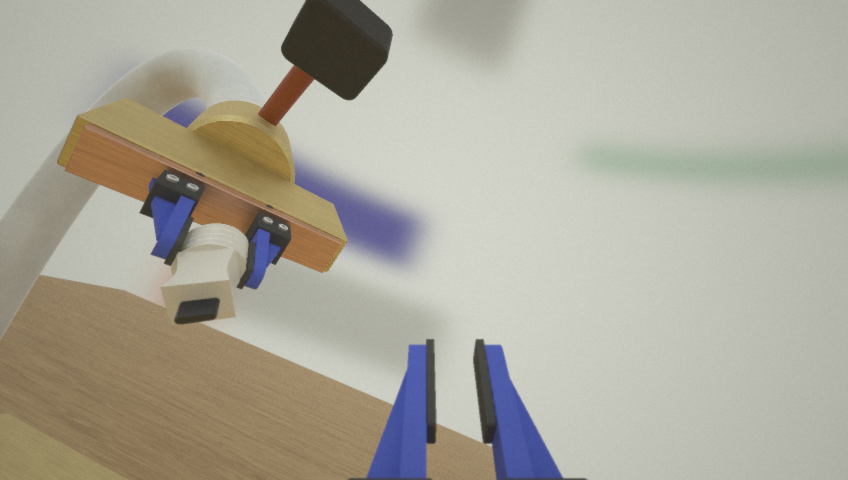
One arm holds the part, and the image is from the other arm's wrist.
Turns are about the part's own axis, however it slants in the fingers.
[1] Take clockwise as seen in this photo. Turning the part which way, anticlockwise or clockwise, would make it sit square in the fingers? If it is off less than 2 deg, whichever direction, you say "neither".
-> Clockwise

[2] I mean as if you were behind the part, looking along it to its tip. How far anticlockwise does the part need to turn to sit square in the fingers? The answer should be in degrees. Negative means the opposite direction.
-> 32

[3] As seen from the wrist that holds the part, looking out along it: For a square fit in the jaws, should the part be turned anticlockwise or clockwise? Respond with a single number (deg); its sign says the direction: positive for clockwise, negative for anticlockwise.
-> -32

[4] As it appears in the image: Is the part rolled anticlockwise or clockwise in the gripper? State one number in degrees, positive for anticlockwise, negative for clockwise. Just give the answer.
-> 32
